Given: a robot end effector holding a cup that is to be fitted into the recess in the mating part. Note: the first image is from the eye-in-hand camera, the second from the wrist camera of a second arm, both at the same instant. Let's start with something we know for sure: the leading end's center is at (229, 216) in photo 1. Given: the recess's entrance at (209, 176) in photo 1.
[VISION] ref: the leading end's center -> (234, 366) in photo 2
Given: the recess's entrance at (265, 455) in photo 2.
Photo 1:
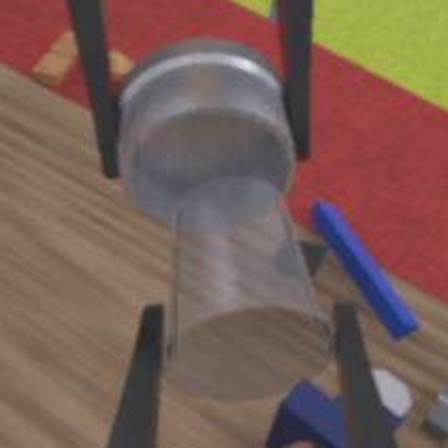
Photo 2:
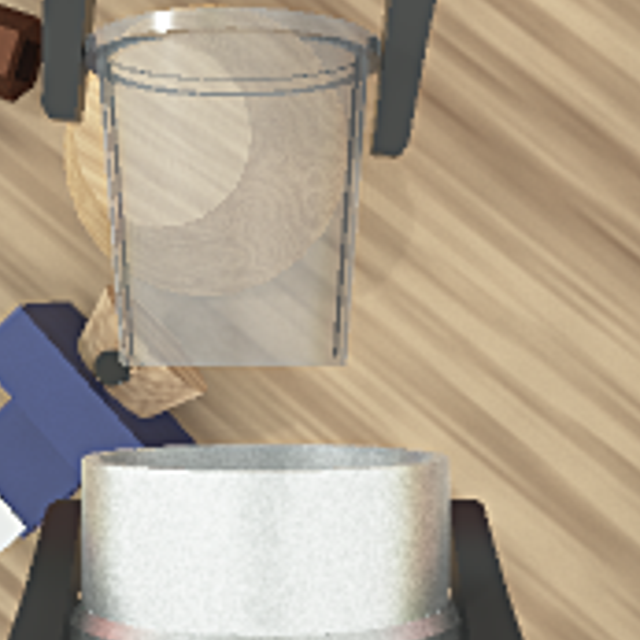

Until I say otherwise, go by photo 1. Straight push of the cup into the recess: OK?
Yes. It's lined up and straight, so guide it straight in.
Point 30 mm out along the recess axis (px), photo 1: (222, 281)
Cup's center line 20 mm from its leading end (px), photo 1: (240, 289)
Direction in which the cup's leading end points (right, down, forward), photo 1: [-0.11, -0.74, 0.67]
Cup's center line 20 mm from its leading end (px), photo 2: (233, 190)
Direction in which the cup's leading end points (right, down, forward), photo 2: [0.00, 1.00, -0.02]
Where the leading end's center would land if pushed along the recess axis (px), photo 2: (234, 453)
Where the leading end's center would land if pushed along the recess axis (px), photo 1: (224, 184)

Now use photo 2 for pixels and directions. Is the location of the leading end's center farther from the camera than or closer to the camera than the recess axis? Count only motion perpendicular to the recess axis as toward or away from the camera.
Farther

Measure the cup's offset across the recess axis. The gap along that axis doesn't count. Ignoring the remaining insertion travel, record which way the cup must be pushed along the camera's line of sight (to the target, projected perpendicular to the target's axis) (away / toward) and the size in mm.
Toward, 3 mm
